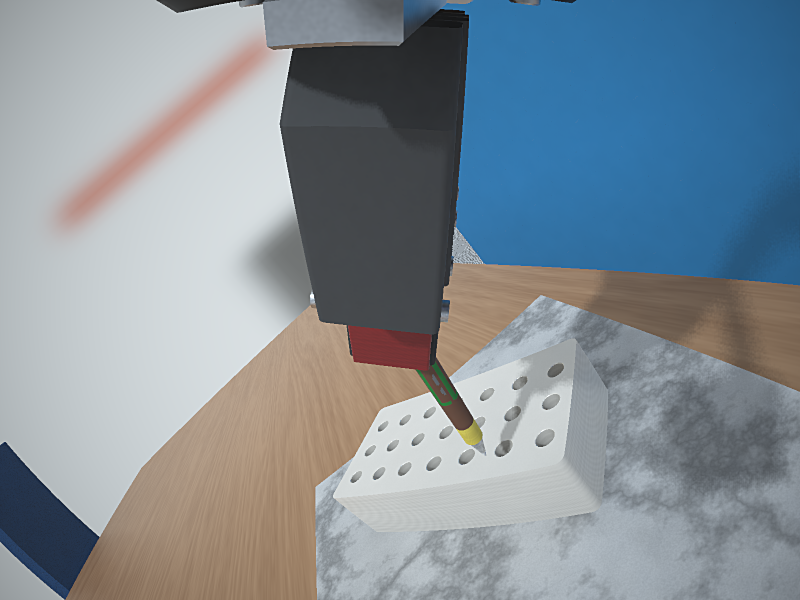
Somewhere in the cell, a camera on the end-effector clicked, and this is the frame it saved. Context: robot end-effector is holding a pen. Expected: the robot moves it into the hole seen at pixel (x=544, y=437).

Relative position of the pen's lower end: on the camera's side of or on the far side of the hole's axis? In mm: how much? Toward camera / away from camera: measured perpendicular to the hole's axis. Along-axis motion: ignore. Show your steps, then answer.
Bottom at (485, 455), hole at (544, 437)
Gap along the axis ≈ 9.9 mm
Pushed straight in, it lands at (497, 467)
Its miss has a component of 8.1 px away from the camera
Scale that way ≈ 1.42 px/mm
Offset = 8.1 / 1.42 = 5.7 mm
Answer: 5.7 mm to the far side

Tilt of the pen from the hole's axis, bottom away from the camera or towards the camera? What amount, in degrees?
20 deg away

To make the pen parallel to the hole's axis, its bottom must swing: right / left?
right

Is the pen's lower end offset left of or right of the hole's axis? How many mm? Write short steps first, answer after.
Bottom at (485, 455), hole at (544, 437)
Gap along the axis ≈ 9.9 mm
Pushed straight in, it lands at (497, 467)
Its miss has a component of 55.5 px left
Scale that way ≈ 2.3 px/mm
Offset = 55.5 / 2.3 = 24.1 mm
Answer: 24.1 mm left

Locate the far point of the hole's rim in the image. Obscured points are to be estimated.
(539, 432)

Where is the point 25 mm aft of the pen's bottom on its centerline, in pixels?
(466, 426)

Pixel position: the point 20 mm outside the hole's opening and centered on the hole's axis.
(521, 409)

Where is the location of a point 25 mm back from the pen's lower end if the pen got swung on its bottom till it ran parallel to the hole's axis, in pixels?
(452, 419)
